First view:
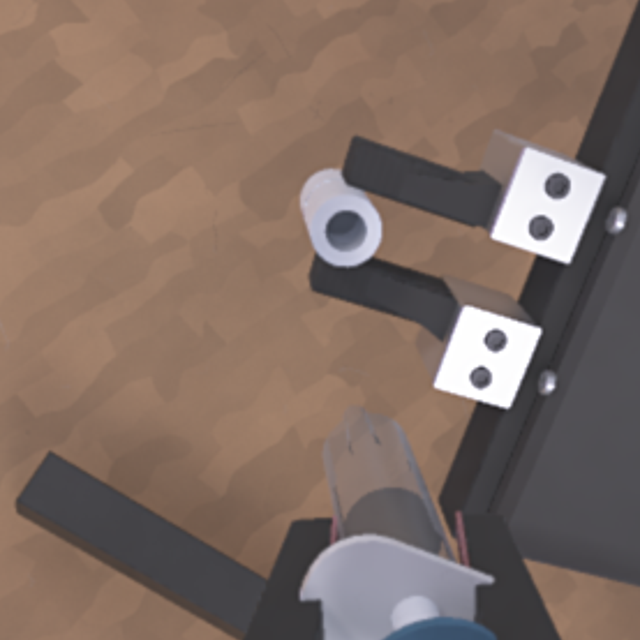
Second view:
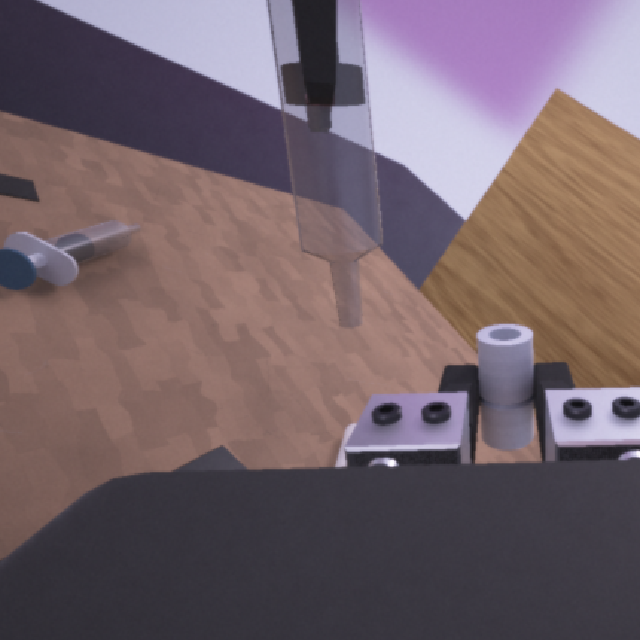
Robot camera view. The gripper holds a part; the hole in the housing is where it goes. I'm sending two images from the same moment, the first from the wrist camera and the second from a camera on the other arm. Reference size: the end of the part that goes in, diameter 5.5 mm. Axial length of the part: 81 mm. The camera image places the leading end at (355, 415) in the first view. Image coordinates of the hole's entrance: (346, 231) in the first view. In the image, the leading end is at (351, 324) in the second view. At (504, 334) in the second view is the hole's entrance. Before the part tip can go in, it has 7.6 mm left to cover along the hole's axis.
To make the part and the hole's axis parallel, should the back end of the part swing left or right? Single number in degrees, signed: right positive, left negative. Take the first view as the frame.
0
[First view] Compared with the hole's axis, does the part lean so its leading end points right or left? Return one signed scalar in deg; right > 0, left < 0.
0
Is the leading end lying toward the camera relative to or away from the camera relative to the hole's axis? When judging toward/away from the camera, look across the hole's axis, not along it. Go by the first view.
Away
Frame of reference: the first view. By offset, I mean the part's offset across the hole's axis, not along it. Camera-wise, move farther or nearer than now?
Nearer
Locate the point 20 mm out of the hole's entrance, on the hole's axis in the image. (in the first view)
(359, 259)
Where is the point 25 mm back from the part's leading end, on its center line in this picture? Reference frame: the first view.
(372, 475)
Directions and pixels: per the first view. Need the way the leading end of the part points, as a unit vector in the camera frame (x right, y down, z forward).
[-0.15, -0.43, 0.89]
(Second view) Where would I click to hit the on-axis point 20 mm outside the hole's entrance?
(502, 249)
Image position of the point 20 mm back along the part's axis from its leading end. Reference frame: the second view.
(340, 227)
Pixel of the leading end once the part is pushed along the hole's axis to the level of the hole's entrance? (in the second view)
(355, 358)
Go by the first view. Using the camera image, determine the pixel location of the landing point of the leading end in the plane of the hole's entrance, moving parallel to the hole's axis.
(350, 400)
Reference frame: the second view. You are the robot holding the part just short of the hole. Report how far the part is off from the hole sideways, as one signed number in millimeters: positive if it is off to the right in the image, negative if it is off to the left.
-32.6 mm
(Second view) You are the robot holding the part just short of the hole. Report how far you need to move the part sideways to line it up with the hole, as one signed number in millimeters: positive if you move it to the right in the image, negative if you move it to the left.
+32.6 mm
